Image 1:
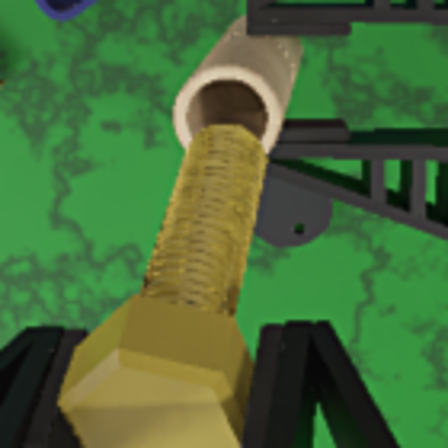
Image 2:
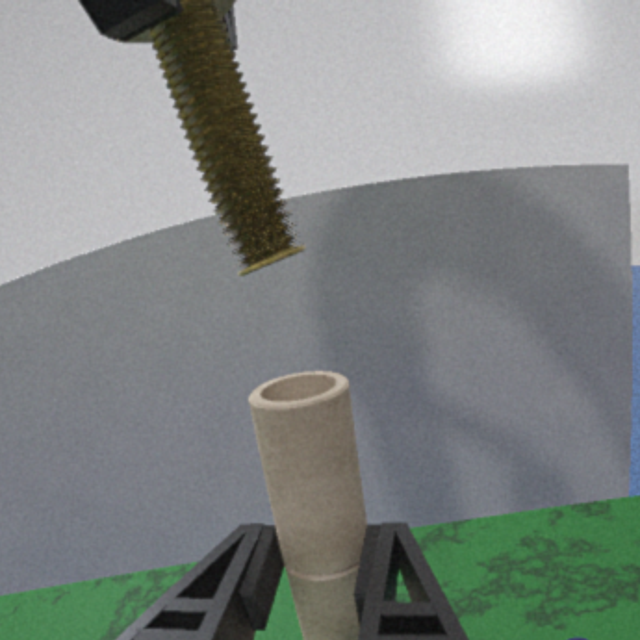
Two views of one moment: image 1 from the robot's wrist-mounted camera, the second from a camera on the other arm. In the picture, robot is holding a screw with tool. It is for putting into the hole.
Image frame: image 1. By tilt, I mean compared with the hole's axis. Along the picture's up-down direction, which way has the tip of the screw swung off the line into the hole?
Upward
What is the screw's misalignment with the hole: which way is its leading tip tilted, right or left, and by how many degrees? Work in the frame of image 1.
Right, 2 degrees
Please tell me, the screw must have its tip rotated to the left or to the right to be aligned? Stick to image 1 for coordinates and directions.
To the left.
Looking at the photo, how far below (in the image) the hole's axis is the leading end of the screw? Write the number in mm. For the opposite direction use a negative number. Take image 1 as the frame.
0.6
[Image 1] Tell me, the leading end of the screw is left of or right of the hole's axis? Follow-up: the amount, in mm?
right, 2.1 mm
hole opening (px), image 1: (227, 118)
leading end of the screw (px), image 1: (226, 158)
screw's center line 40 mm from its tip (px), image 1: (167, 380)
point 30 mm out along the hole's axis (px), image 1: (195, 180)
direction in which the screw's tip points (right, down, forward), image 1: [0.02, -0.66, 0.75]
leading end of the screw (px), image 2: (272, 263)
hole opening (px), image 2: (298, 387)
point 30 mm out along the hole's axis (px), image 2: (271, 179)
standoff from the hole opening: 18.6 mm
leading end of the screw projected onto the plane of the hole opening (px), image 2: (291, 392)
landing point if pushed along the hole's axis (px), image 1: (242, 121)
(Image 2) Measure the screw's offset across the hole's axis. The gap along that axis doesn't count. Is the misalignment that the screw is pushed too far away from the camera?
No
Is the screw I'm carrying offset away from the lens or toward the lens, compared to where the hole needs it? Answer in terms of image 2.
It's offset toward the lens.
